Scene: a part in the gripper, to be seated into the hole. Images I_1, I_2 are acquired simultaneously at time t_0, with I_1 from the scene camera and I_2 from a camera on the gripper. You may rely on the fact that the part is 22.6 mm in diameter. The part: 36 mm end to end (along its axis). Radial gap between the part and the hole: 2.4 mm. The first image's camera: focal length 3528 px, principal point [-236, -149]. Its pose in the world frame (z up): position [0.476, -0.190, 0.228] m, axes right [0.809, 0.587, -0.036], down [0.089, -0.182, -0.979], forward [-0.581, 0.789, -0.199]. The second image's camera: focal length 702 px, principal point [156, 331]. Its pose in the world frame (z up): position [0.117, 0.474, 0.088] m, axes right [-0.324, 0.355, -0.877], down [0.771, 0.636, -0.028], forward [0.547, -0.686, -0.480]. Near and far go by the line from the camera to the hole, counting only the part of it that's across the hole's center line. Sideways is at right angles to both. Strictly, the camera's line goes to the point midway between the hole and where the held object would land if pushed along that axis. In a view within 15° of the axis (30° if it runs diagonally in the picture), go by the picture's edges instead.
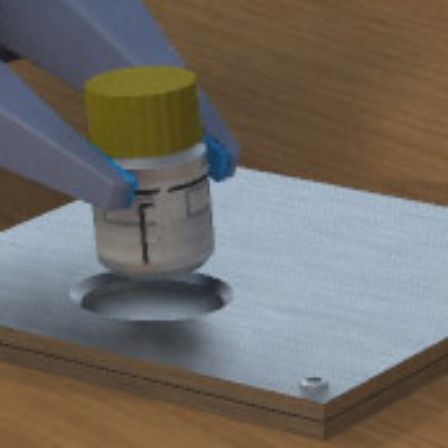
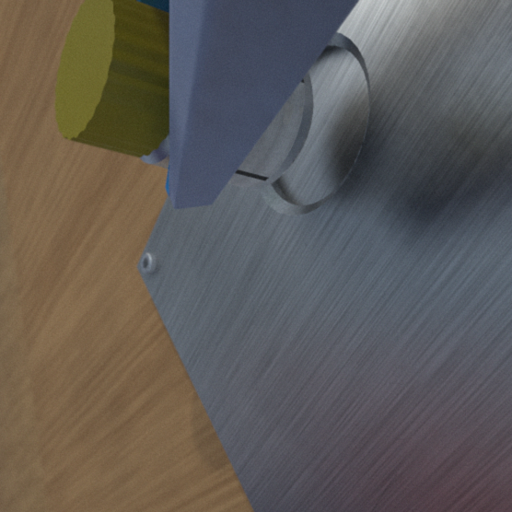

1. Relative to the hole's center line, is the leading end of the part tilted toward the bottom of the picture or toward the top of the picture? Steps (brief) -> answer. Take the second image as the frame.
Leading end at [276, 125]
30 mm back along its center line: [120, 77]
If it were straight, that would be at [118, 92]
The difference has a component of 14.6 px toward the top of the picture
At about 6.98 px/mm, that's 14.6 / 6.98 = 2.1 mm
Its back end leans asin(2.1 / 30) = 4° that way, so its leading end points toward the bottom of the picture
Answer: down
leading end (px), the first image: [156, 263]
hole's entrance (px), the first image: [152, 293]
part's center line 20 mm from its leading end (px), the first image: [147, 163]
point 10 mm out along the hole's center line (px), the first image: [151, 243]
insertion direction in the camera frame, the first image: [0.04, 0.98, 0.20]
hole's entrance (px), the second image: [303, 125]
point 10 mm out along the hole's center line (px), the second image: [257, 115]
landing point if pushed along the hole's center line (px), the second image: [303, 131]
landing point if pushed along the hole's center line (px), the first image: [157, 293]
